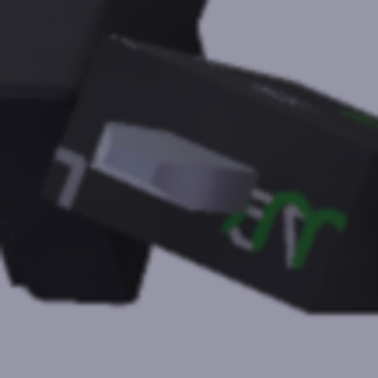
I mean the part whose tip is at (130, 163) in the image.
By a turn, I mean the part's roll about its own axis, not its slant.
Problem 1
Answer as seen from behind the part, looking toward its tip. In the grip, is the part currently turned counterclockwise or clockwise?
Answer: Counterclockwise
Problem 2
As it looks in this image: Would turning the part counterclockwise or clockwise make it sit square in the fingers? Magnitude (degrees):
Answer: 20.3° counterclockwise
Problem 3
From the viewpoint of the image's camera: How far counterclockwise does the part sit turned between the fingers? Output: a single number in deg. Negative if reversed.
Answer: -20.3
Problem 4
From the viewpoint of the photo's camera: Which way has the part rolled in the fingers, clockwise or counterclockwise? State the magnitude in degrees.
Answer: 20.3° clockwise
